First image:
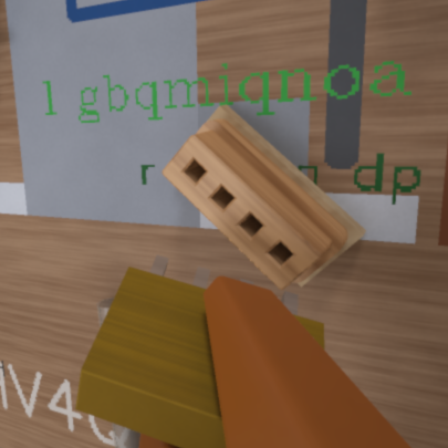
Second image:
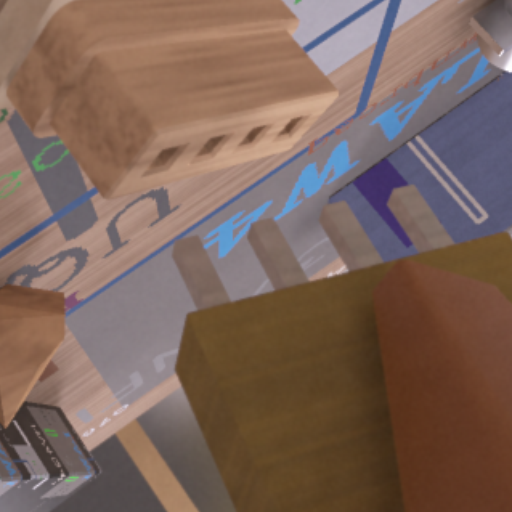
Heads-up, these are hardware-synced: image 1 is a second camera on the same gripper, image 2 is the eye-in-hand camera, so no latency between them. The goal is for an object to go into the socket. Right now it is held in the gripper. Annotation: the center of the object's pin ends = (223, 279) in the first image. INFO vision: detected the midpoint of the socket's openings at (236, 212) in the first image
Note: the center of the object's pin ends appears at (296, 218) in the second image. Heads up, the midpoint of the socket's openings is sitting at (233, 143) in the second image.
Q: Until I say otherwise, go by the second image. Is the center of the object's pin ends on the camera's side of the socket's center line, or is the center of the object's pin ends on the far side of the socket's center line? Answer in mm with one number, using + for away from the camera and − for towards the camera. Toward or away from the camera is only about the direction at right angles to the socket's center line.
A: -10
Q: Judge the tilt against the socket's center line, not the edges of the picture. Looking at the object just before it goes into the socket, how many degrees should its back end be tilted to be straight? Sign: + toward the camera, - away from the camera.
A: -19.2°
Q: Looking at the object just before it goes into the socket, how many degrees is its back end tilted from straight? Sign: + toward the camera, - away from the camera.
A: +19.2°
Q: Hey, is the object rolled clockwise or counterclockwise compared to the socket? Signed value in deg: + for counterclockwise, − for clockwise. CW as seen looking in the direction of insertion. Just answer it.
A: 24.1
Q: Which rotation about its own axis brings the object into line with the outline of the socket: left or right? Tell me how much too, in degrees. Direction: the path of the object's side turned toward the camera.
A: 24.1° right
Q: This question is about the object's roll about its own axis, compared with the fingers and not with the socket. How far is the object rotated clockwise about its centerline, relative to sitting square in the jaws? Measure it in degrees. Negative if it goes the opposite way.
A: -17.8
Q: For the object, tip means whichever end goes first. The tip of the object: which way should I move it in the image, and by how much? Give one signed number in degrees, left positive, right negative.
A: 7.2°
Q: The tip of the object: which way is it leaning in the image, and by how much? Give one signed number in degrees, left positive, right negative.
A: -7.2°
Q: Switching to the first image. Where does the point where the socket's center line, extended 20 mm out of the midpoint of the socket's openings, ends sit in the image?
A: (197, 236)
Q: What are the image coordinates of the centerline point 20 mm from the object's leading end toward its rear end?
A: (207, 352)
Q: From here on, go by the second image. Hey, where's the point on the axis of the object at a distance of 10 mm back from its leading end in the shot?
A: (342, 298)
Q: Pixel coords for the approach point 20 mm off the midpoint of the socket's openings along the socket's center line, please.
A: (344, 283)
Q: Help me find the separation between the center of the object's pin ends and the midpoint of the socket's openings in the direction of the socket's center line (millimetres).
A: 13
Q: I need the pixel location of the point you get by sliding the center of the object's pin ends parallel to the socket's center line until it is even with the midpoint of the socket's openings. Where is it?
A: (216, 119)
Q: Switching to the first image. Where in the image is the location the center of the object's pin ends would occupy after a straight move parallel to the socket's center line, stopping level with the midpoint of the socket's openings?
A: (246, 258)
